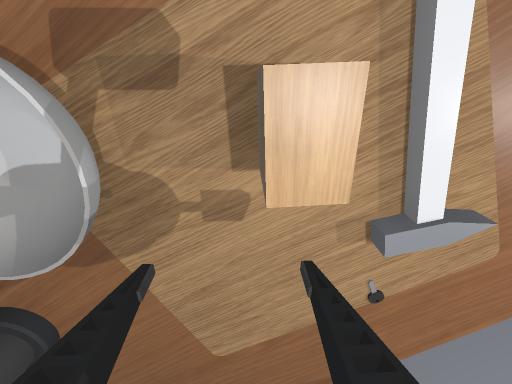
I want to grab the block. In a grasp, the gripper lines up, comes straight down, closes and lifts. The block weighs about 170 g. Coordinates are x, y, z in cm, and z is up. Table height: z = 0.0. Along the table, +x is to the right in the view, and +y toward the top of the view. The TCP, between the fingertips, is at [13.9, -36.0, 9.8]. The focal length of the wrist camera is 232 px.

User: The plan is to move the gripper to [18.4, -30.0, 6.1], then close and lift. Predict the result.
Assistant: It's held firmly, and lifts cleanly.

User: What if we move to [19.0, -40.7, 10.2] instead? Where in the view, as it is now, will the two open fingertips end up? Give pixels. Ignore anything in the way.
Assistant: [248, 327] and [374, 323]

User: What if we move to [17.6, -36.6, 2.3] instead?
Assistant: [230, 208] and [323, 207]

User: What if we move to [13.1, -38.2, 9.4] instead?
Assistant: [149, 292] and [281, 288]

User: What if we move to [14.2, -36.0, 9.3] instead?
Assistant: [161, 262] and [302, 259]

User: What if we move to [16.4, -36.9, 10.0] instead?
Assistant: [201, 282] and [343, 278]

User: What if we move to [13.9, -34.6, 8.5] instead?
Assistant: [158, 232] and [297, 230]

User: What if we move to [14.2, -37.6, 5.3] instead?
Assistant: [183, 241] and [289, 239]
